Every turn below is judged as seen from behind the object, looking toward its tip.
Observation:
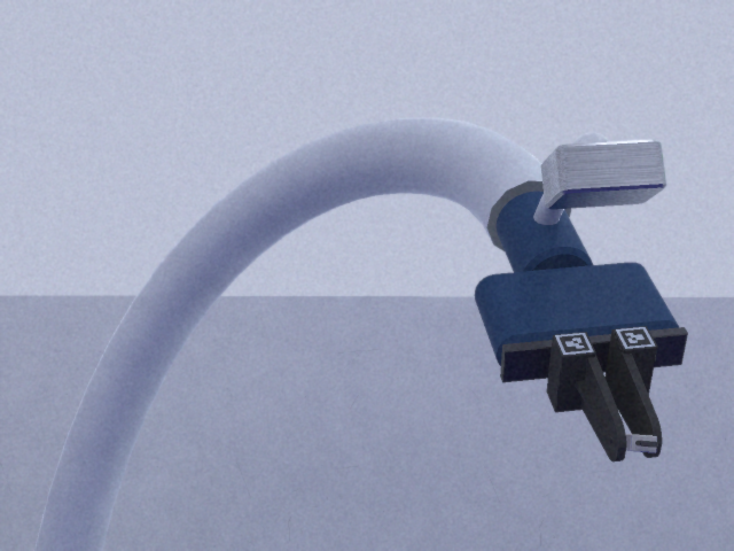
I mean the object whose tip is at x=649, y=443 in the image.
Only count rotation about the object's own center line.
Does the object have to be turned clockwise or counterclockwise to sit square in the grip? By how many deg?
clockwise, 11 degrees
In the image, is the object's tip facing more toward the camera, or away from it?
toward
